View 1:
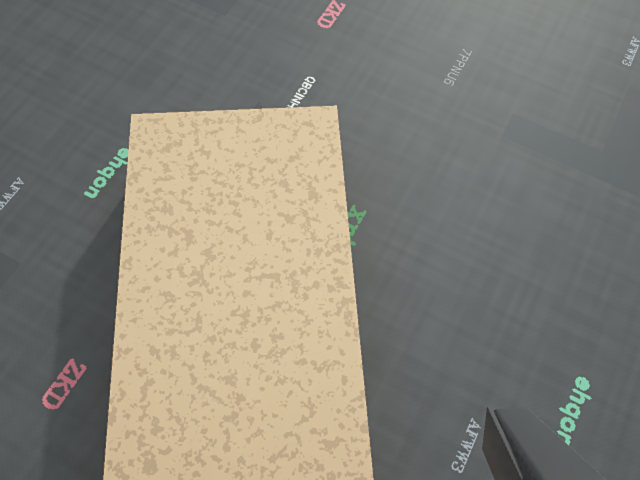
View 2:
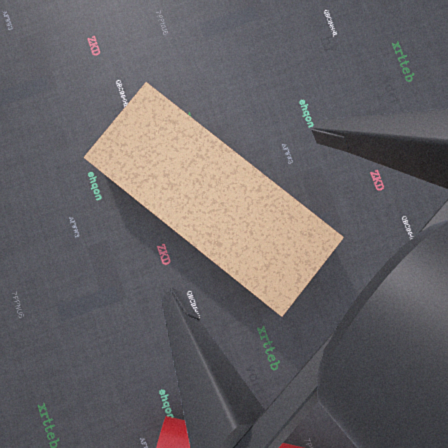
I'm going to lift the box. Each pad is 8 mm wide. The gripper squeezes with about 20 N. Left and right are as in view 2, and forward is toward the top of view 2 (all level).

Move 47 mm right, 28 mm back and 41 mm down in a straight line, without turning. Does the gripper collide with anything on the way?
No
